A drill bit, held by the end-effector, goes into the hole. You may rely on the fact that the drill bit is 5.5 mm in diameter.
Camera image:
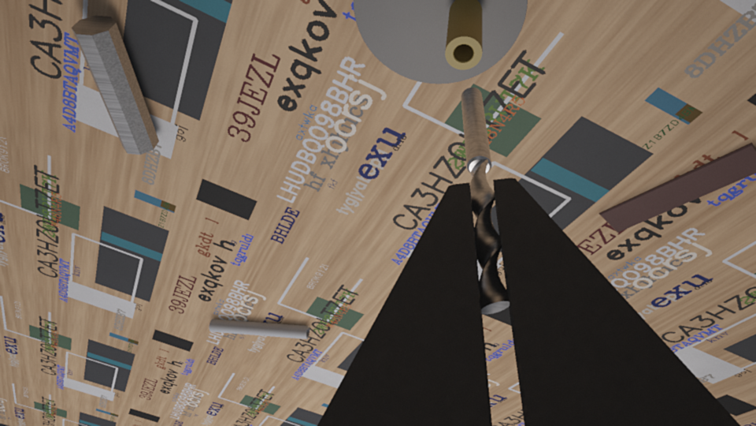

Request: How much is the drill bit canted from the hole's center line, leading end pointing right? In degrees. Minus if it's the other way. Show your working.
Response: Leading end at [471, 95]
50 mm back along its center line: [485, 221]
If it were straight, that would be at [467, 236]
The difference has a component of 17.3 px right
At about 5.1 px/mm, that's 17.3 / 5.1 = 3.4 mm
Its back end leans asin(3.4 / 50) = 4° that way, so its leading end points left
So: -4
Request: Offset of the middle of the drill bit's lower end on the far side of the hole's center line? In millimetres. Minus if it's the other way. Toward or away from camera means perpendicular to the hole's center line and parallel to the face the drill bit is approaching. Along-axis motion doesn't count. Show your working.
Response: Leading end at [471, 95], hole at [463, 53]
Gap along the axis ≈ 18.6 mm
Pushed straight in, it lands at [472, 59]
Its miss has a component of 5.6 px away from the camera
Scale that way ≈ 3.13 px/mm
Offset = 5.6 / 3.13 = 1.8 mm
So: 1.8
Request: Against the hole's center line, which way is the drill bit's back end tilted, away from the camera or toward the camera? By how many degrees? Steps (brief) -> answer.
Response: If it were straight, the drill bit would be seen about 34° from end-on
It's seen about 29° from end-on
Its back end leans 34 - 29 = 5° toward the camera, so its leading end points away from the camera
So: toward, 5°
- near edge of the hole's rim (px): [463, 44]
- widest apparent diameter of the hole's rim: 20 px
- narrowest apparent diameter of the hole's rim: 18 px
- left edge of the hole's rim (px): [453, 53]
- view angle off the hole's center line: 30°
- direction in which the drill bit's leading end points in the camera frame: [0.07, -0.66, 0.75]
